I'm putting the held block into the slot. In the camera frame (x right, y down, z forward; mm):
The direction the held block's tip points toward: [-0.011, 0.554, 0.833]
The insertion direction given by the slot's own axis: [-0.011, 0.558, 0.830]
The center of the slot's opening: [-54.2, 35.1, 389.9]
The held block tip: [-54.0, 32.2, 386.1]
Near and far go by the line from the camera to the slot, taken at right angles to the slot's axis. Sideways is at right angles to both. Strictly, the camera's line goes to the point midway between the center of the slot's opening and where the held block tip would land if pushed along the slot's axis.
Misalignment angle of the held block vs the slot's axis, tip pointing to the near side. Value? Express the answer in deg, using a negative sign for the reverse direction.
0
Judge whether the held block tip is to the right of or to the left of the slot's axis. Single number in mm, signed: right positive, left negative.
0
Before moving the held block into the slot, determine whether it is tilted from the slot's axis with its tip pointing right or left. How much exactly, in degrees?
0°
